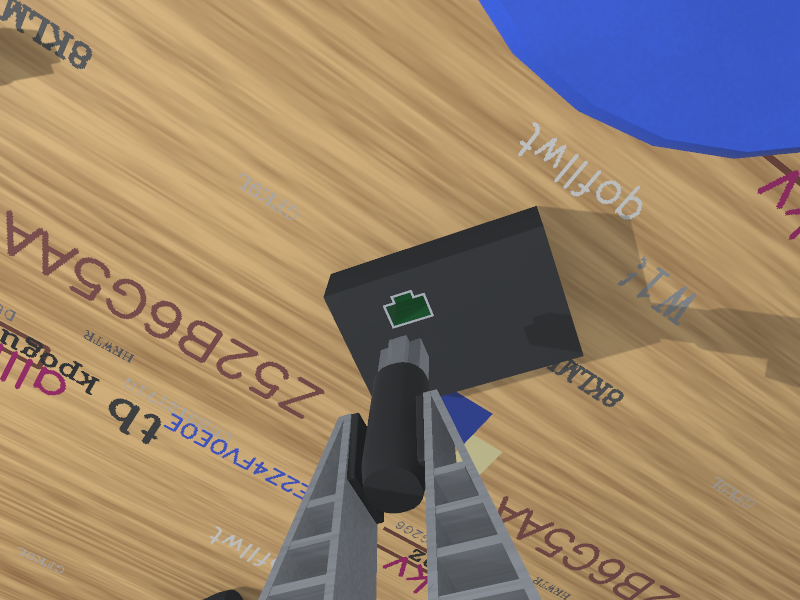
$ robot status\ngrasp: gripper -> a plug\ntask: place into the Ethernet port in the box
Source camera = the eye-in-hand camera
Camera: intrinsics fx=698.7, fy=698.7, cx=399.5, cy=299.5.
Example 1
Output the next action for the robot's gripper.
It's lined up and straight, so guide it straight in.
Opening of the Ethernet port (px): (408, 310)
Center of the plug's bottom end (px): (405, 353)
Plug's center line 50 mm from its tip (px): (394, 481)
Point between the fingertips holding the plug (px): (399, 427)
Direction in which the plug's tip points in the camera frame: [0.05, -0.47, 0.88]
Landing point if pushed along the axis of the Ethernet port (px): (408, 311)
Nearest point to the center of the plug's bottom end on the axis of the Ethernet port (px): (404, 353)
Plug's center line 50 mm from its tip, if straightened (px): (394, 481)
